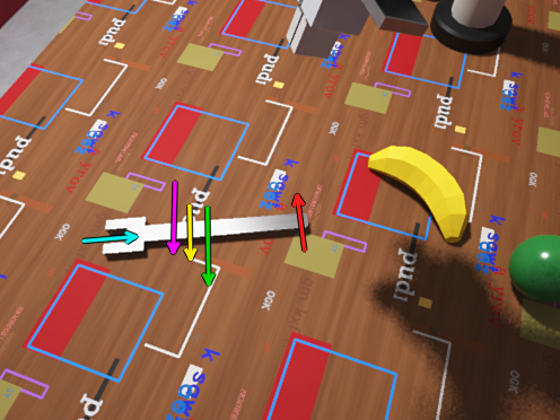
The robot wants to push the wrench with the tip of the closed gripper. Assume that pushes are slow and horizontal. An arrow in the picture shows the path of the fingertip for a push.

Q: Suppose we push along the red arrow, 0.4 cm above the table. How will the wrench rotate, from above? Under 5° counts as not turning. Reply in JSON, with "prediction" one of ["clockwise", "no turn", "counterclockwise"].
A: {"prediction": "counterclockwise"}
